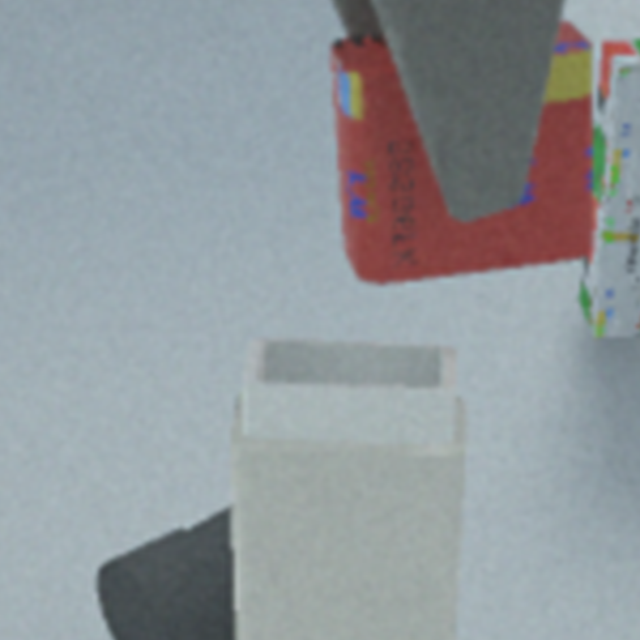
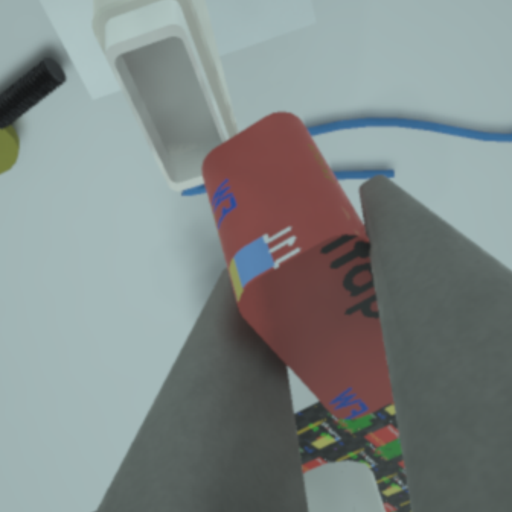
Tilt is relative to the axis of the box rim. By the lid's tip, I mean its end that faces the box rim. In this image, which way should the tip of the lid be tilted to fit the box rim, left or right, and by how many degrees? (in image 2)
Right, 3 degrees
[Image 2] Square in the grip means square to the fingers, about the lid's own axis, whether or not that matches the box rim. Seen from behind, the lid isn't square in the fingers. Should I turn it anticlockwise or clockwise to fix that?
anticlockwise
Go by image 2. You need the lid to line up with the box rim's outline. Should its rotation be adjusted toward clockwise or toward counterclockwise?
It should be adjusted toward clockwise.
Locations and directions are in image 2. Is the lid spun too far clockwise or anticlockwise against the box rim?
anticlockwise
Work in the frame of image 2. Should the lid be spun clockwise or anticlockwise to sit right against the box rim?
clockwise
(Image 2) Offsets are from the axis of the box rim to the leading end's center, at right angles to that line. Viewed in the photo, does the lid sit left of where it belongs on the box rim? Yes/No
No
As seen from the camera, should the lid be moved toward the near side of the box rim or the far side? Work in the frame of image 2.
near
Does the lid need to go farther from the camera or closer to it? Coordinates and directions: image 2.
Closer to the camera, by 15 mm.
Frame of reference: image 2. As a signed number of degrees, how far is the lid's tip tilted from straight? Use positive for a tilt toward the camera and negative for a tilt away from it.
-4°
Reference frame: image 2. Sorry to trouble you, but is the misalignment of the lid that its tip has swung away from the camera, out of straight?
Yes
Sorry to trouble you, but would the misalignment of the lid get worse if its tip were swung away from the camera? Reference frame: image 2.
Yes
